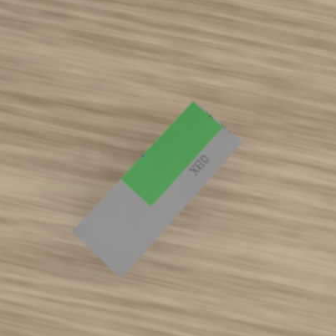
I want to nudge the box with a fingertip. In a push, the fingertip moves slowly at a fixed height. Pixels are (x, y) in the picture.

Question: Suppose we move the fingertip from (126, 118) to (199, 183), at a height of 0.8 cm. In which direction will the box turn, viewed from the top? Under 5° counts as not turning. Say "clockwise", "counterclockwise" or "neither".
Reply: clockwise
